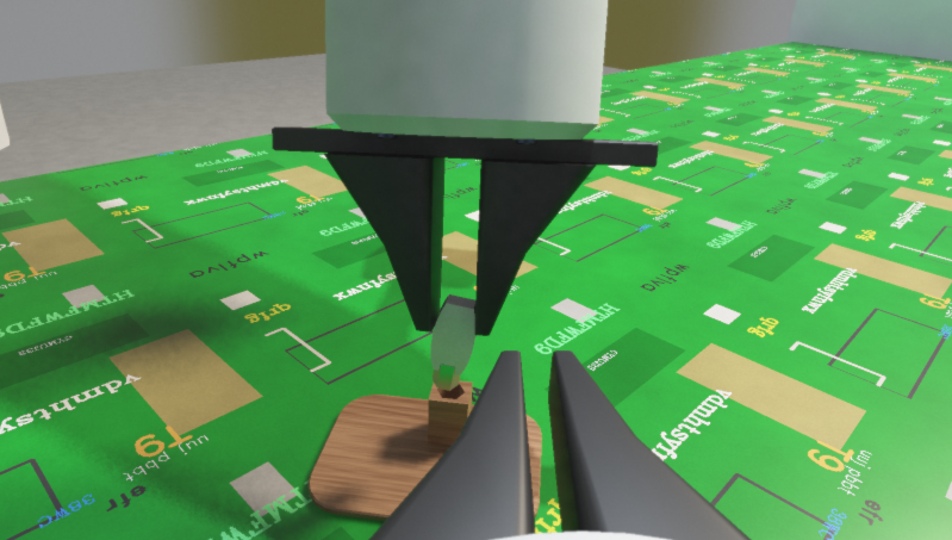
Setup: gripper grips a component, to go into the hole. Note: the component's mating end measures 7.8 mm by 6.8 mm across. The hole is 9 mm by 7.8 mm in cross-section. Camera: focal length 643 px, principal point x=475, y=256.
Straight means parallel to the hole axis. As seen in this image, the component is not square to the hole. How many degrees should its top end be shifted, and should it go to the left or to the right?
8 degrees, to the left

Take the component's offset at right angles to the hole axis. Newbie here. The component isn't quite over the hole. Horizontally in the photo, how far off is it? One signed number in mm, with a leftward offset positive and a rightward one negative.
+1.9 mm

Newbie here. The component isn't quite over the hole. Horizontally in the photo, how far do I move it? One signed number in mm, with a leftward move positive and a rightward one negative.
-1.9 mm

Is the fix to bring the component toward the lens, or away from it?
Away from the lens, 12.2 mm.
